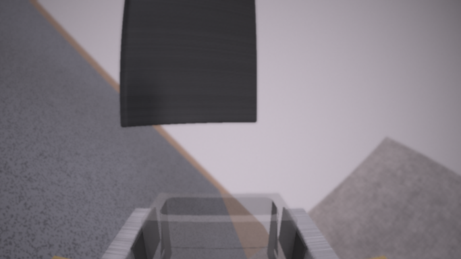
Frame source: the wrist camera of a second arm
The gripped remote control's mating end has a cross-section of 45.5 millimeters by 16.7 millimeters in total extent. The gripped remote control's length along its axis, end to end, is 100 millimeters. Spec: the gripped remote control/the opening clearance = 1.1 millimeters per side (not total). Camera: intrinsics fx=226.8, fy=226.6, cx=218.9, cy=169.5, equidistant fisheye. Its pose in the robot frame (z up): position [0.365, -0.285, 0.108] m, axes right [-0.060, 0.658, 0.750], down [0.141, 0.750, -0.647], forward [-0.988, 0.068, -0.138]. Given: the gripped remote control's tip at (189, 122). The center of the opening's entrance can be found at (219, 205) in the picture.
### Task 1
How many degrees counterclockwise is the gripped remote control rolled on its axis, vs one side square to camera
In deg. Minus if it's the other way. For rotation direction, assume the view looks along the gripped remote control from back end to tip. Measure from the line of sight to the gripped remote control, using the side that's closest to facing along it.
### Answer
16

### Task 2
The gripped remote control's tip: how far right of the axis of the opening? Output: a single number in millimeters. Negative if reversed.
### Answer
-10.9

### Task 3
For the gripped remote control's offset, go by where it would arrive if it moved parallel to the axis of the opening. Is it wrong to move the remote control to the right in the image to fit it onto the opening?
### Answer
No

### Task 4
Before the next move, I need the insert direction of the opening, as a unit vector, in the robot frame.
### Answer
[-0.11, 0.74, -0.66]

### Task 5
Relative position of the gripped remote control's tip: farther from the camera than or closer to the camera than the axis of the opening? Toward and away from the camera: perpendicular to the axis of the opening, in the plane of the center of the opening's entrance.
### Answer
closer

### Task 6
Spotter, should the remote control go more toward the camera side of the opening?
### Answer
No

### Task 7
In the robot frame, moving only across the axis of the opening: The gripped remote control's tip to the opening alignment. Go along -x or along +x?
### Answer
-x

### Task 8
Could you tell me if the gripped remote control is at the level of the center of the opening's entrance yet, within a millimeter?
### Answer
no
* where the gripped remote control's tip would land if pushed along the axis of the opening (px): (192, 216)
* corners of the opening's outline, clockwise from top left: (167, 197), (270, 197), (280, 214), (157, 214)

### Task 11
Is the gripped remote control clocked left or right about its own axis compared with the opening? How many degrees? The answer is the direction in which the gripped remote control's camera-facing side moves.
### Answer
24° right
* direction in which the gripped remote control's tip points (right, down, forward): [0.00, 0.97, 0.25]

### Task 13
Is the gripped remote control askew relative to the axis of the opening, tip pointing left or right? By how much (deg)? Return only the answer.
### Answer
0°

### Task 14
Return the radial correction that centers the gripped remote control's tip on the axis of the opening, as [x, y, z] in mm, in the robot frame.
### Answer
[-11.3, 5.5, 8.0]
